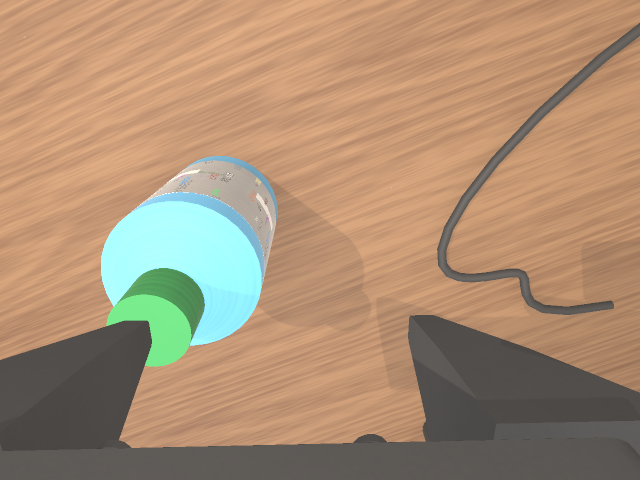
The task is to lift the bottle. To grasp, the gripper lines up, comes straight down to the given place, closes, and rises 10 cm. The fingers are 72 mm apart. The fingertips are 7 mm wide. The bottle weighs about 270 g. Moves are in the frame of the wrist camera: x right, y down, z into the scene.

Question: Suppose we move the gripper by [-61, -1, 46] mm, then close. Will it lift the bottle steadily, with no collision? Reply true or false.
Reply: true
